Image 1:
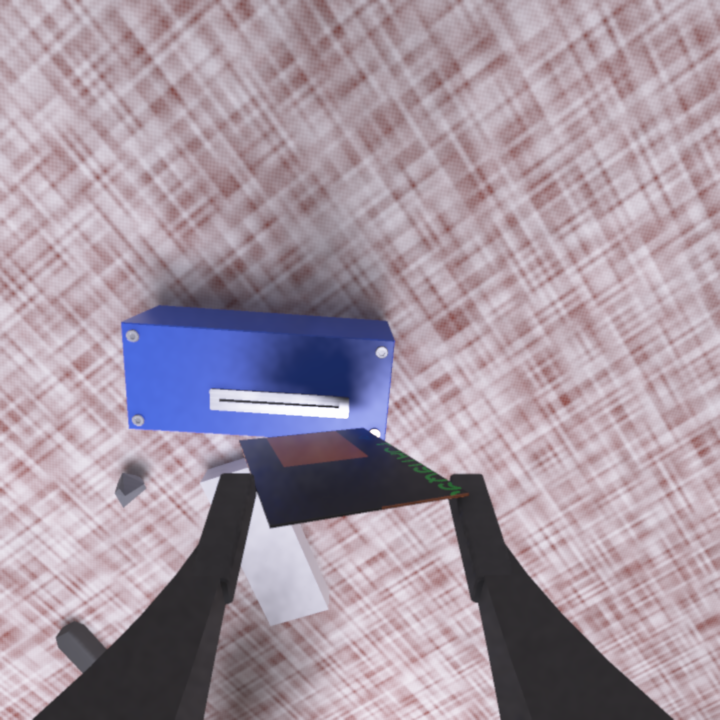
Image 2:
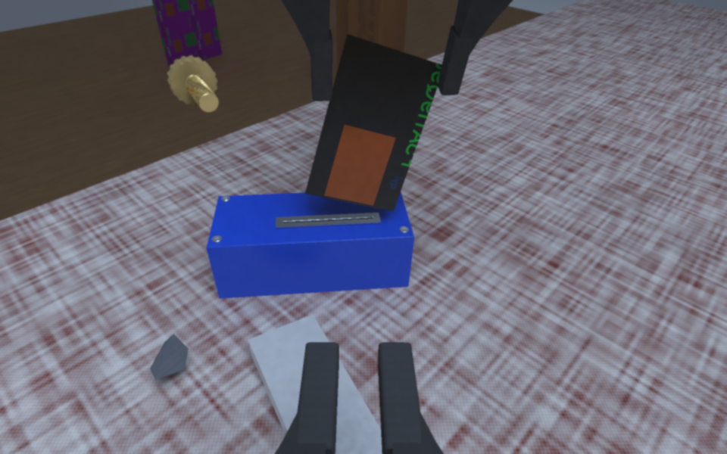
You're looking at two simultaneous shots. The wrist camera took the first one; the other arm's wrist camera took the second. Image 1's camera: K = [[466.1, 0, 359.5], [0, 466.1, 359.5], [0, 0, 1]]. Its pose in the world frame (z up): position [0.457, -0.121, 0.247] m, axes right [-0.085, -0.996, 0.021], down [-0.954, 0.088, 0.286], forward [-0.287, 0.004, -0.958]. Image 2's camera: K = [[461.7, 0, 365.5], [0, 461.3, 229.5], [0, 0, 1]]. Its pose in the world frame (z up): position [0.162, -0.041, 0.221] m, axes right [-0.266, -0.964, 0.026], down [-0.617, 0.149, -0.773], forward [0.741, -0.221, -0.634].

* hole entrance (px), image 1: (279, 403)
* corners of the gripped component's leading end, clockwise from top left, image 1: (242, 439), (360, 427), (360, 429), (242, 441)
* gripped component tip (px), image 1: (303, 434)
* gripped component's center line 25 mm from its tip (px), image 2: (362, 162)
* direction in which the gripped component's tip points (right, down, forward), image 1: [-0.33, -0.07, 0.94]

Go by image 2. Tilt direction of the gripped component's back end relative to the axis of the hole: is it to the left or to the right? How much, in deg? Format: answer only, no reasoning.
right, 16°

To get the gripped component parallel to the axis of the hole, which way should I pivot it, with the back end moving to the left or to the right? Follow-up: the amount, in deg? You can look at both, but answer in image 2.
left, 16°

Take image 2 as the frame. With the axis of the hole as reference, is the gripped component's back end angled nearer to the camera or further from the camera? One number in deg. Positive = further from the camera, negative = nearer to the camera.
14
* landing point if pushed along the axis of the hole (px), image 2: (350, 225)
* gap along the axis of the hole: 16.8 mm

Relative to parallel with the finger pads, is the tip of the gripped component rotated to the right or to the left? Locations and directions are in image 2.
left
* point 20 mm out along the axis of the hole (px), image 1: (272, 421)
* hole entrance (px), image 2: (328, 219)
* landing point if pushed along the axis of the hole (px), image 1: (307, 418)
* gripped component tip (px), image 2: (350, 202)

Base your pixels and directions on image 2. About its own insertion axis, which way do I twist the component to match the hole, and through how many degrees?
Clockwise, through 3 degrees.

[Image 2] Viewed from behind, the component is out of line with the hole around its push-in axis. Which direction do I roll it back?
Clockwise
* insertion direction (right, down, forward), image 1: [-0.02, -0.29, 0.96]

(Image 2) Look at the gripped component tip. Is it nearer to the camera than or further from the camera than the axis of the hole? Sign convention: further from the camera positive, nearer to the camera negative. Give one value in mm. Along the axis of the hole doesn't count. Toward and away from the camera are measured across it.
-5.8

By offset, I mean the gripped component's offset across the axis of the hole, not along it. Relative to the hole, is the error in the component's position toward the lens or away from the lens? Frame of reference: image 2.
Toward the lens
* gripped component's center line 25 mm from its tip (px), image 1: (318, 449)
